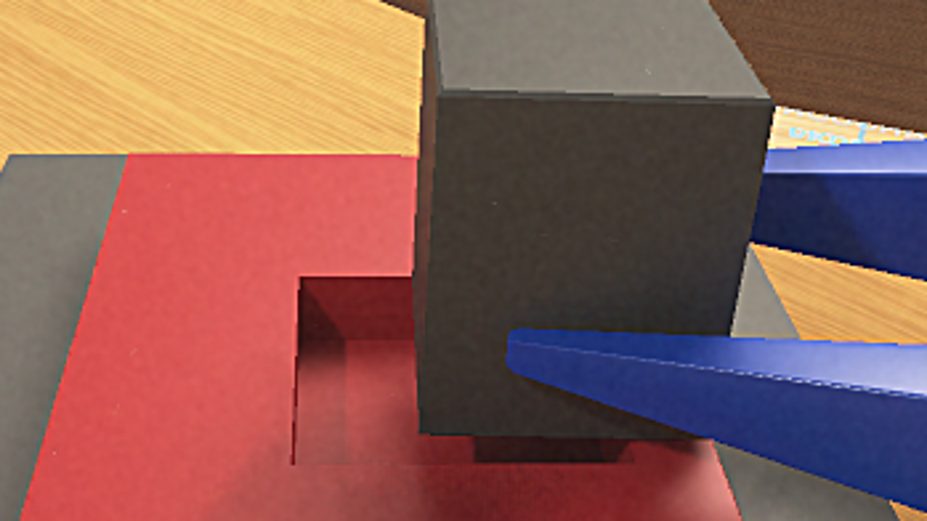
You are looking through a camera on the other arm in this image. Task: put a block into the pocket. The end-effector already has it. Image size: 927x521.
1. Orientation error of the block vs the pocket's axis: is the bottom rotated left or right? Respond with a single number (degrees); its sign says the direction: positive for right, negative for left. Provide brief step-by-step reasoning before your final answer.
Bottom at (547, 355)
50 mm back along its center line: (577, 94)
If it were straight, that would be at (576, 96)
The difference has a component of 0.6 px right
At about 6.42 px/mm, that's 0.6 / 6.42 = 0.1 mm
Its rear end leans asin(0.1 / 50) = 0° that way
=> 0

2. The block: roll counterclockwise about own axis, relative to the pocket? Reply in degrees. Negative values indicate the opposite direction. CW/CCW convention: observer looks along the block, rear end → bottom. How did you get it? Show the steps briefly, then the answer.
Across its bottom, its midline runs from (419, 353) to (674, 358)
Matched to the pocket, that would run from (419, 355) to (673, 355)
So it's rolled about 2° clockwise
=> -2

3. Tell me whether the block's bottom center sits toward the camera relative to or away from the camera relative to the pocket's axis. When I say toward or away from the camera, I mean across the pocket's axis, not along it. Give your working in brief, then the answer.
Bottom at (547, 355), pocket at (450, 360)
Gap along the axis ≈ 0.6 mm
Pushed straight in, it lands at (547, 358)
Its miss has a component of 11.6 px away from the camera
Scale that way ≈ 3.37 px/mm
Offset = 11.6 / 3.37 = 3.4 mm
=> away

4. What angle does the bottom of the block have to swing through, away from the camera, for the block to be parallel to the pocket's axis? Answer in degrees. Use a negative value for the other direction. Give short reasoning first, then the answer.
Bottom at (547, 355)
50 mm back along its center line: (577, 94)
If it were straight, that would be at (576, 96)
The difference has a component of 2.0 px away from the camera
At about 2.64 px/mm, that's 2.0 / 2.64 = 0.8 mm
Its rear end leans asin(0.8 / 50) = 1° that way, so its bottom points toward the camera
=> 1

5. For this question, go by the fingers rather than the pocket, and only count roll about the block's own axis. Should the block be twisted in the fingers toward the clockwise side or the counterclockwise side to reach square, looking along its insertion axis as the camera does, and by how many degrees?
the clockwise side, 12 degrees

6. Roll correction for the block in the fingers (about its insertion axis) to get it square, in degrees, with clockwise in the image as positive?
12°

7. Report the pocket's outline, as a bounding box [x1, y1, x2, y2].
[291, 276, 635, 465]

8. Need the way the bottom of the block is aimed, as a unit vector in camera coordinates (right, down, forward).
[-0.04, 0.87, 0.50]
